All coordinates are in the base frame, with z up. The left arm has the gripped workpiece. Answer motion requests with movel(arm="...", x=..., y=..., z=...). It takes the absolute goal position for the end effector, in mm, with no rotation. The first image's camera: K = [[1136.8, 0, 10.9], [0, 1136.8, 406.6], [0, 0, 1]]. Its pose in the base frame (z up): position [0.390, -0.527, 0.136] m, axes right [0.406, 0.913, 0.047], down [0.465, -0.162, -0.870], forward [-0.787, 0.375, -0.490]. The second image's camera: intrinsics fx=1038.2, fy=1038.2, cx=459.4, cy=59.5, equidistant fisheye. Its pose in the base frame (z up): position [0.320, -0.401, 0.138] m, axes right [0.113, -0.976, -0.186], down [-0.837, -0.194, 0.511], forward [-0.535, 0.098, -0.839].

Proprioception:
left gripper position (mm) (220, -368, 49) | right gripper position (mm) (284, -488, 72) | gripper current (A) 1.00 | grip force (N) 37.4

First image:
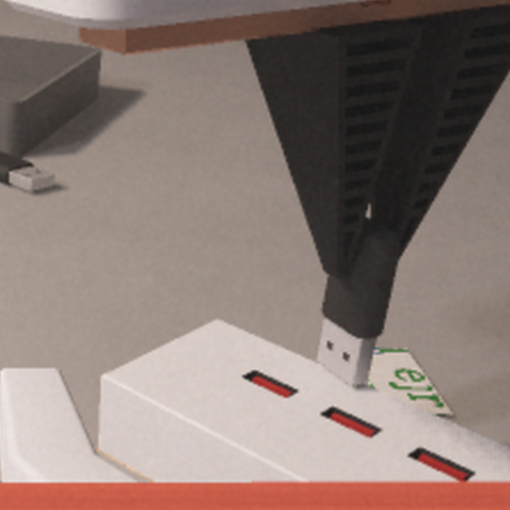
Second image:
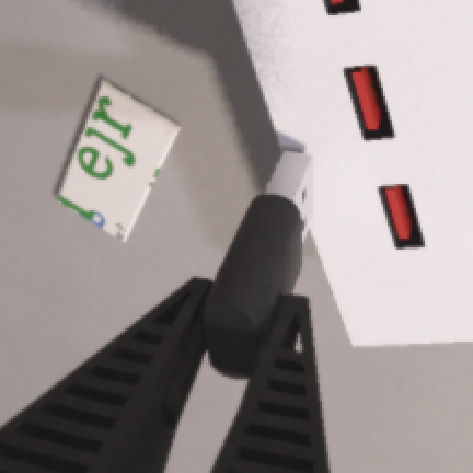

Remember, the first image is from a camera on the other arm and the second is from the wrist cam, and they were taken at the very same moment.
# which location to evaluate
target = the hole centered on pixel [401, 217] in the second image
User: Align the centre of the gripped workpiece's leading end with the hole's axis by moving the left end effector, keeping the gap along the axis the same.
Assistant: movel(arm="left", x=216, y=-384, z=48)
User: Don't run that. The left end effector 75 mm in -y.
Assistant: movel(arm="left", x=220, y=-443, z=49)
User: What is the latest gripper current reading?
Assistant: 1.00 A
